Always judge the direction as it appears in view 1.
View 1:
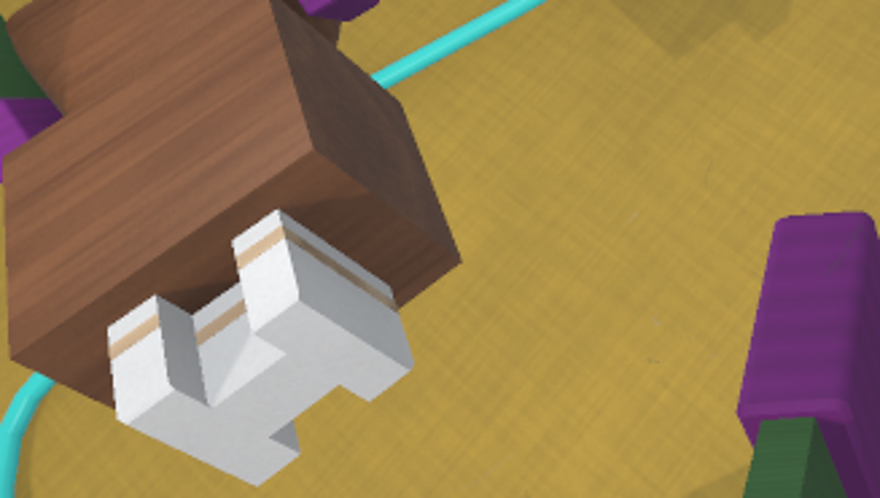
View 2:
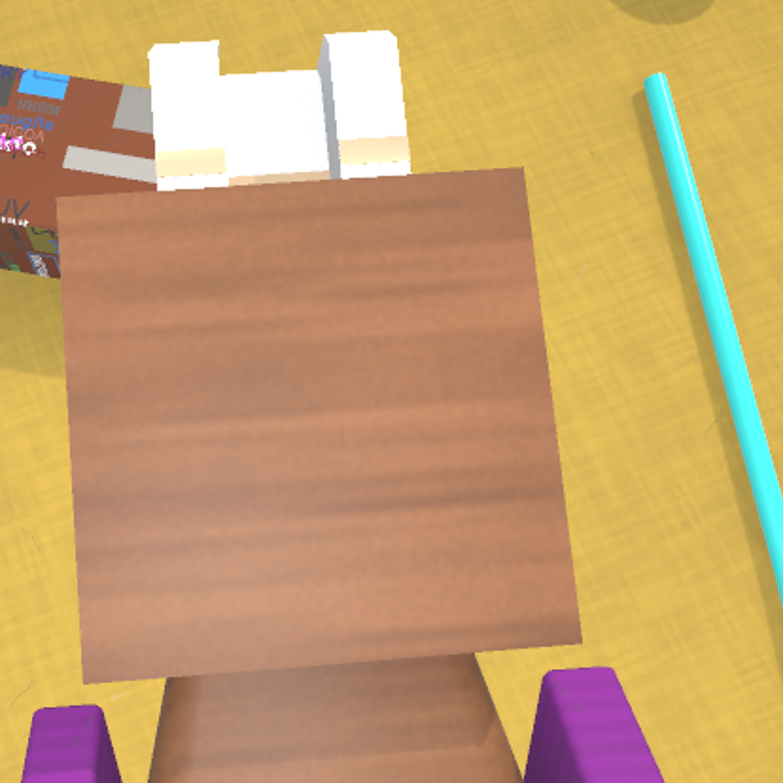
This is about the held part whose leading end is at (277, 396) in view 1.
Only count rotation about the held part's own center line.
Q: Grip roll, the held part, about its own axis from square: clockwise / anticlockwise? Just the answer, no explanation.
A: anticlockwise
